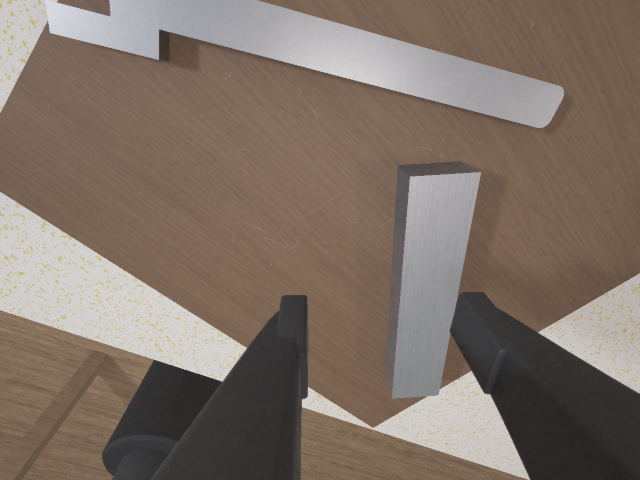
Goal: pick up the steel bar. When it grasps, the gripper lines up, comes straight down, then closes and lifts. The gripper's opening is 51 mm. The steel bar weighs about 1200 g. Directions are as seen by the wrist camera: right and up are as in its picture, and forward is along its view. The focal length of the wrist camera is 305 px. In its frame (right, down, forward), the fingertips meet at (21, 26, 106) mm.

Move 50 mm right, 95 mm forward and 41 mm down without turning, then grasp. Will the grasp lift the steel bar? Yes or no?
No

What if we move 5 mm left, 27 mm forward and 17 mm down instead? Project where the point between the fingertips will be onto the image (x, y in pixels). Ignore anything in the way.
(356, 338)

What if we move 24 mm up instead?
(381, 246)
